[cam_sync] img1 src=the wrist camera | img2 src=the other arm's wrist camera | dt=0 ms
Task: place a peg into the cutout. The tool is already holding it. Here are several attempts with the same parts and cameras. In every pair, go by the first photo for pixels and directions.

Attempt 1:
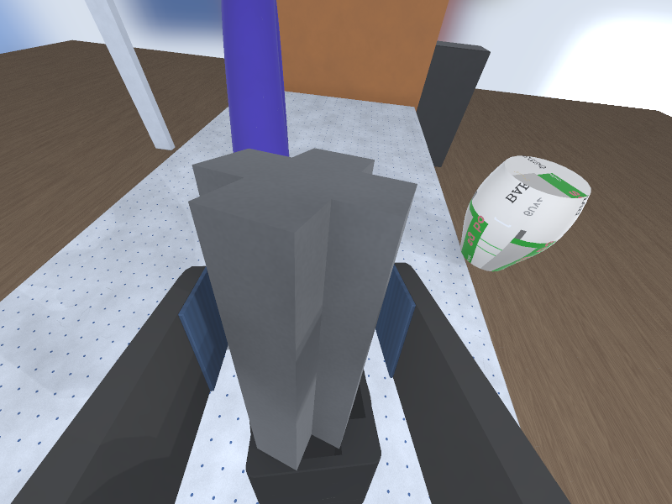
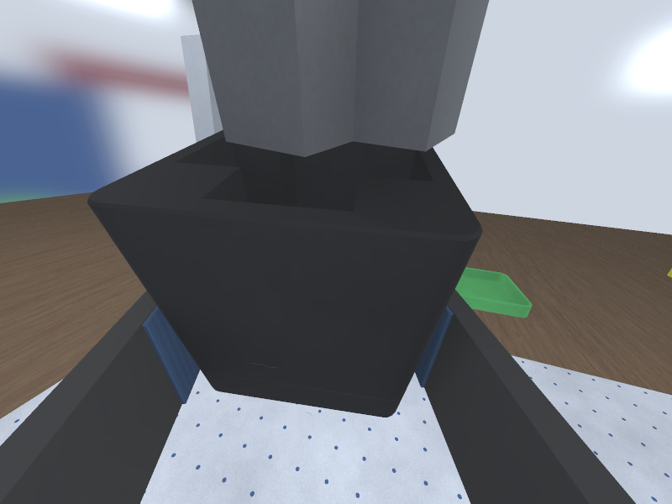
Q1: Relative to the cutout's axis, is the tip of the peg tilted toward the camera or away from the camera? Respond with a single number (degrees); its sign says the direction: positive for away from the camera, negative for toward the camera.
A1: 3
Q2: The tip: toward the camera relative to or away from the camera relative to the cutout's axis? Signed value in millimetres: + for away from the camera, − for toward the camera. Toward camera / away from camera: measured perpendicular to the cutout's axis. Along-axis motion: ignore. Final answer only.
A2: -4
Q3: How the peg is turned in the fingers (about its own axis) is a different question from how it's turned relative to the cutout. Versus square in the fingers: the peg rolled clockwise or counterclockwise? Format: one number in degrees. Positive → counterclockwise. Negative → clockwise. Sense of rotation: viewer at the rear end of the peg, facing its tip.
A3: -27
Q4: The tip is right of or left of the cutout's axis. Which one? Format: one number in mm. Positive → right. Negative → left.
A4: -5
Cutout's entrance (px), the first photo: (313, 397)
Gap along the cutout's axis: 3 mm

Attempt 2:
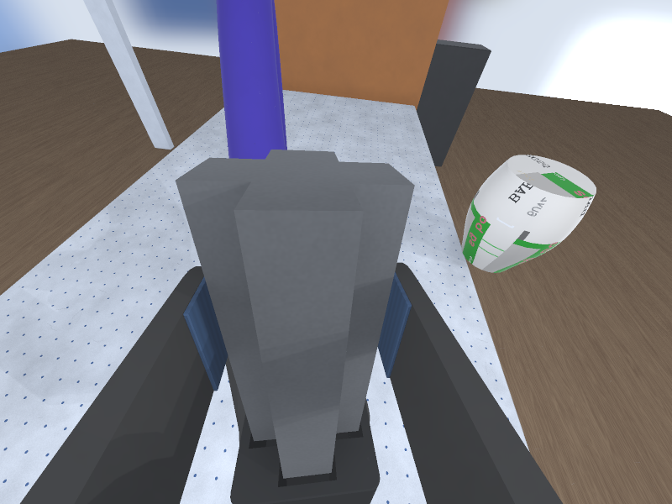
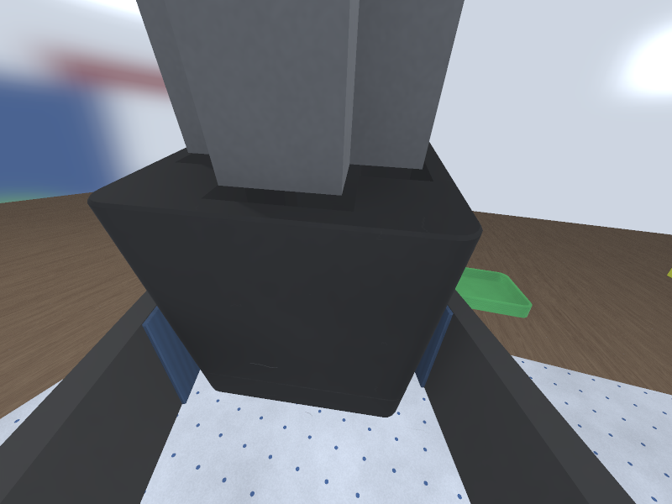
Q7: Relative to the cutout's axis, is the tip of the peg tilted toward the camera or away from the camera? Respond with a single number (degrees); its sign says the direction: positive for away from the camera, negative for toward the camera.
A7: 0
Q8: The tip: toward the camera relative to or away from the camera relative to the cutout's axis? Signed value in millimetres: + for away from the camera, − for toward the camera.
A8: 0
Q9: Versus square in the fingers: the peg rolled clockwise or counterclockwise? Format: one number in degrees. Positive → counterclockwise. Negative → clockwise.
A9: 0
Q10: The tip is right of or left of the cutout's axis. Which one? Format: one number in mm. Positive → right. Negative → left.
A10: 0
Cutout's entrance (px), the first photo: (307, 414)
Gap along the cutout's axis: 1 mm

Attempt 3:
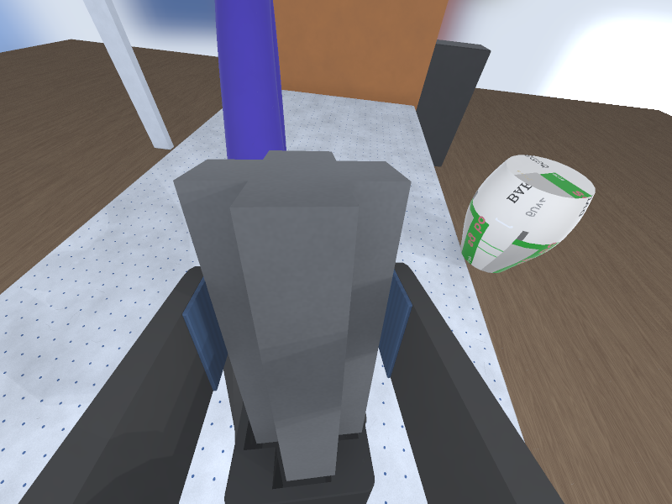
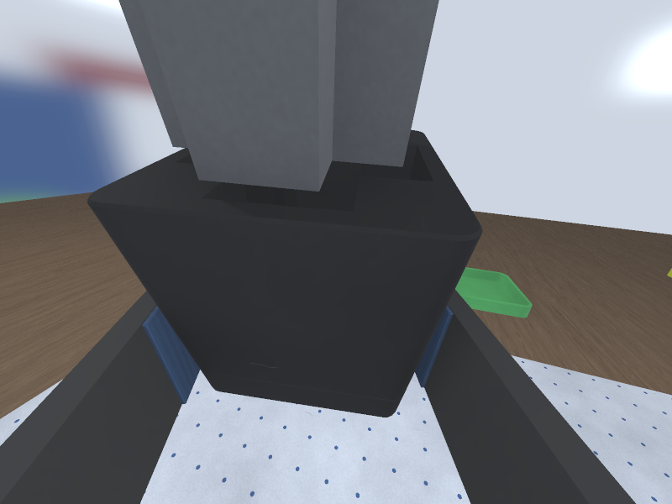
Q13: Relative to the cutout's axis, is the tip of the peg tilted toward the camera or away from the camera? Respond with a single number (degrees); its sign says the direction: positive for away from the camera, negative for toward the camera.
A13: -1
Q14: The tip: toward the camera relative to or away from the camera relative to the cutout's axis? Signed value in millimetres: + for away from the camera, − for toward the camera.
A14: -1
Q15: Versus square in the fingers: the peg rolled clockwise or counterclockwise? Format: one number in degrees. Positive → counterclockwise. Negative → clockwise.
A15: 0
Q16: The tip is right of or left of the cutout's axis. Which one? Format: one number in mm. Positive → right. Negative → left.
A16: 3
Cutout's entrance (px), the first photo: (302, 415)
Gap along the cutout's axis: 1 mm

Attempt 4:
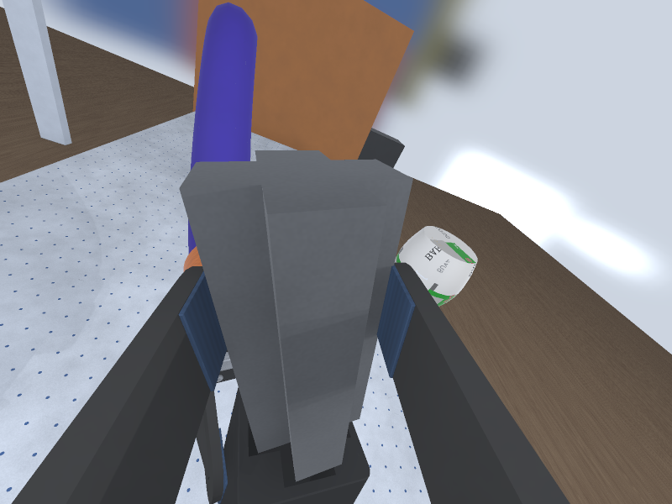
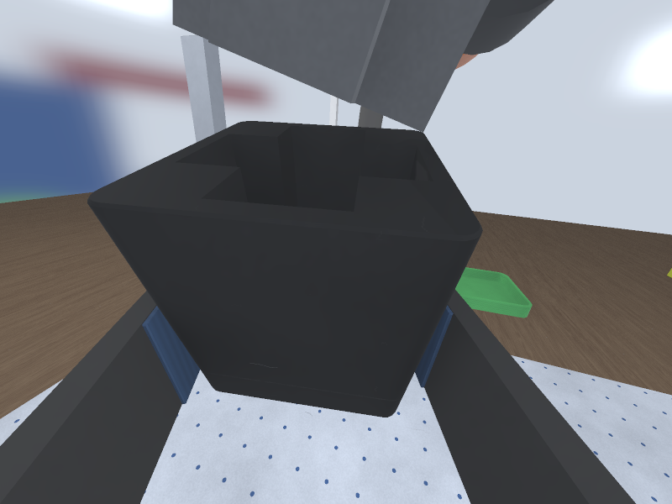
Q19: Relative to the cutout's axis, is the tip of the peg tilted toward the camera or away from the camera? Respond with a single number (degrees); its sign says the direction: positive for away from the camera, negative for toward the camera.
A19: 16
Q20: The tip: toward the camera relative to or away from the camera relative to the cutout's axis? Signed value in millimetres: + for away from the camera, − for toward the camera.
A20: -3
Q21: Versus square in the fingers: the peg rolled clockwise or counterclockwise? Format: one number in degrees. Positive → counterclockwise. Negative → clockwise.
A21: 12
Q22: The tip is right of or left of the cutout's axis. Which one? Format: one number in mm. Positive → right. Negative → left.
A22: 2
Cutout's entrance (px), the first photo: (299, 421)
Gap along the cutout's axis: 10 mm
